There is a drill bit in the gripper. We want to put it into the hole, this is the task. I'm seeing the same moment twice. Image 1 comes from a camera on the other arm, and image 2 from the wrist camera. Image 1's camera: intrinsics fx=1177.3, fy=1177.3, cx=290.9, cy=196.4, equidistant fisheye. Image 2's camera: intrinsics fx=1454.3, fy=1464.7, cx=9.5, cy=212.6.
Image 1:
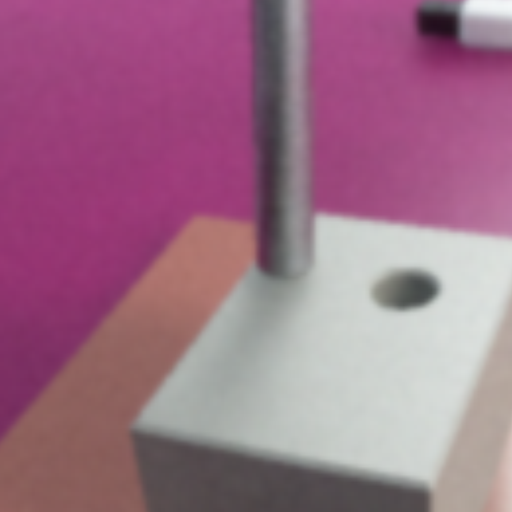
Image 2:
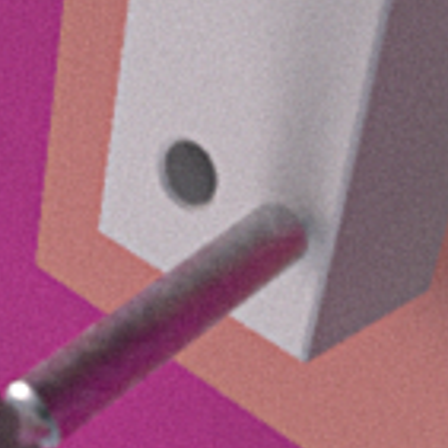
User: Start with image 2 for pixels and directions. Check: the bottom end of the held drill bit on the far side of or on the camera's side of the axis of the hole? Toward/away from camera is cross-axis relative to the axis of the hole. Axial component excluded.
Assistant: camera's side

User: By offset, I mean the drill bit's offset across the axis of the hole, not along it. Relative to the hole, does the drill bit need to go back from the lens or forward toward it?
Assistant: Back from the lens, 11.0 mm.

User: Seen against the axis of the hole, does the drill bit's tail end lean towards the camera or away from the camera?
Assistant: away

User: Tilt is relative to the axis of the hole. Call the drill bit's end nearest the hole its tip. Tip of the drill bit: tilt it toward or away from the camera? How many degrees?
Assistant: Away, 7.9°

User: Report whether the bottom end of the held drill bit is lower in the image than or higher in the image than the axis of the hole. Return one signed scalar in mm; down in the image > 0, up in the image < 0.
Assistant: 10.0

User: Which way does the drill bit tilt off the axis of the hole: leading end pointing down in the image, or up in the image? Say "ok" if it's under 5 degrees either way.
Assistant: up
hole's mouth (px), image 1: (403, 288)
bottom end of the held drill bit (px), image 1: (285, 269)
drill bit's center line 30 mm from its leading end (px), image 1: (282, 28)
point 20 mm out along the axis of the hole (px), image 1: (398, 138)
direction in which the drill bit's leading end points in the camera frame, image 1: [0.01, 0.95, 0.31]
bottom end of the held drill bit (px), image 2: (285, 228)
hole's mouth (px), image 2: (186, 174)
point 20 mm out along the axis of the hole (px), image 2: (61, 228)
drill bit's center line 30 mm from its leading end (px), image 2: (88, 374)
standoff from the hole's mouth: 0.7 mm
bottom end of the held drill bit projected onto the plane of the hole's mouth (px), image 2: (289, 226)
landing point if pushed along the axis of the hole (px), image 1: (285, 274)
